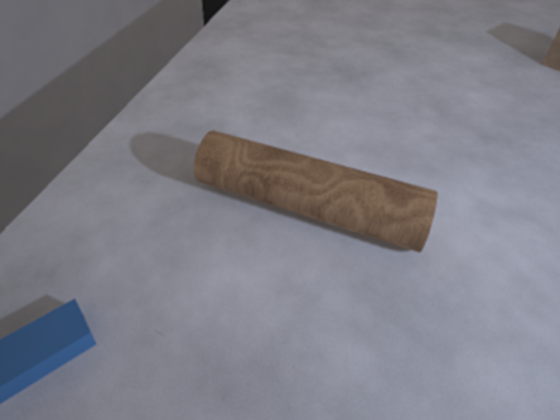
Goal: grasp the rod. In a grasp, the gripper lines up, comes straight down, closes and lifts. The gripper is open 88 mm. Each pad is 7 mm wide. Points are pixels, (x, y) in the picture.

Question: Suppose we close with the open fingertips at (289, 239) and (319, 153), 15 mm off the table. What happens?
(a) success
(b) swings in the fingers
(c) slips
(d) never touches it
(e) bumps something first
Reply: a
